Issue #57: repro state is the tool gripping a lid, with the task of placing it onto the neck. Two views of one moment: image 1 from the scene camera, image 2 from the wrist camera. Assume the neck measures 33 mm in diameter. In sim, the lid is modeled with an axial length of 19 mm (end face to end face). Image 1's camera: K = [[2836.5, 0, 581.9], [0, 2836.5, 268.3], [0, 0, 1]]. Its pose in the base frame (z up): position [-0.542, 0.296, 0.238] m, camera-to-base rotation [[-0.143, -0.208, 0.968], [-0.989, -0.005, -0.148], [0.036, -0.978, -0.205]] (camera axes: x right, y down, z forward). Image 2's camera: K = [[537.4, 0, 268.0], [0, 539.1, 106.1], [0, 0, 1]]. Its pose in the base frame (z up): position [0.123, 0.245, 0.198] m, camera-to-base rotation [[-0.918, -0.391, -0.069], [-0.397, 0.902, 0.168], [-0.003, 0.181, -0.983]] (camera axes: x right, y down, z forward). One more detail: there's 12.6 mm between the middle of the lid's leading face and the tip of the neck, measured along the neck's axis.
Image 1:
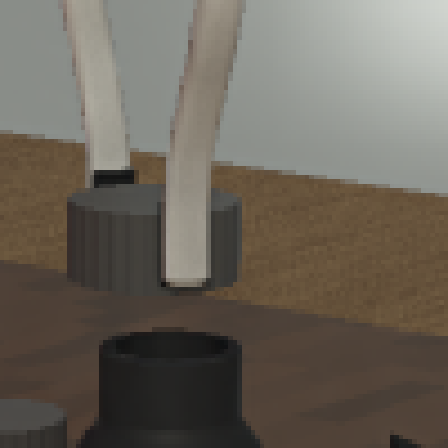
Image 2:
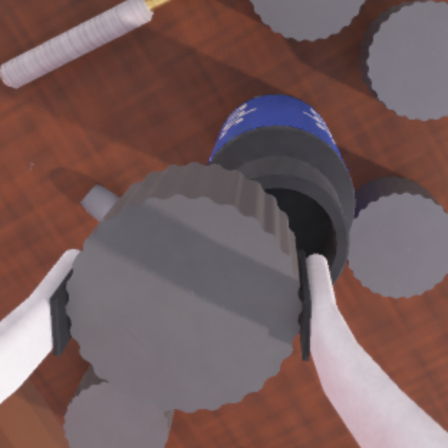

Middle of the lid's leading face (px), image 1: (154, 277)
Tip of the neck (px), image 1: (170, 345)
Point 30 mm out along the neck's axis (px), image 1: (171, 217)
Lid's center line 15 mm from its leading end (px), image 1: (154, 214)
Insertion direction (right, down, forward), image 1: [-0.04, 0.98, 0.21]
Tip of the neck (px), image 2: (277, 244)
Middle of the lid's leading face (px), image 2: (198, 257)
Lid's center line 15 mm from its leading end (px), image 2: (187, 296)
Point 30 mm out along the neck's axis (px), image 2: (280, 320)
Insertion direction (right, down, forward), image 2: [0.00, -0.18, 0.98]
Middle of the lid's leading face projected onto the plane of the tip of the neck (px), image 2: (205, 231)
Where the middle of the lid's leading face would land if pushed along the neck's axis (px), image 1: (154, 329)
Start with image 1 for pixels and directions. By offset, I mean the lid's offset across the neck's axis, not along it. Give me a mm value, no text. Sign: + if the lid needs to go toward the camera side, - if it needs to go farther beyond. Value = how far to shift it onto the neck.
16
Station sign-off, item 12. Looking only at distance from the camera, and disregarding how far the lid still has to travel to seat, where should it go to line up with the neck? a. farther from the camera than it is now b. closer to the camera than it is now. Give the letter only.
b
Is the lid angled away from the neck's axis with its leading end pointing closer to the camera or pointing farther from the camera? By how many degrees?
0 deg
